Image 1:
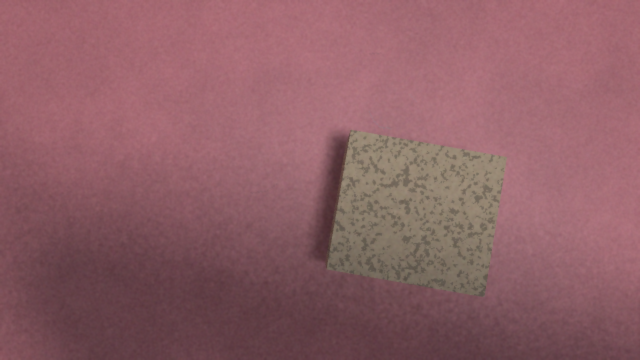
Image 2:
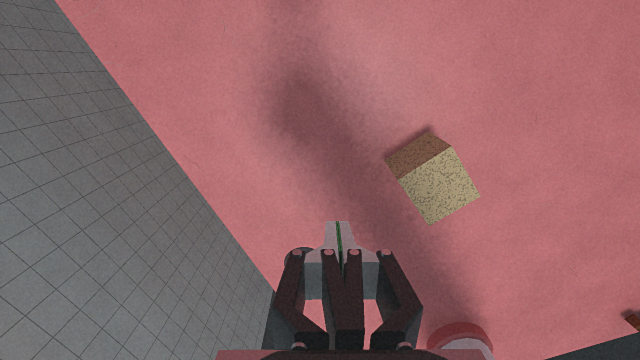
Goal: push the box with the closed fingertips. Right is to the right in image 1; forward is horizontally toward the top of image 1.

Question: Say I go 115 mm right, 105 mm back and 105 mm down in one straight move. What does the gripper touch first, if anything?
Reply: Nothing
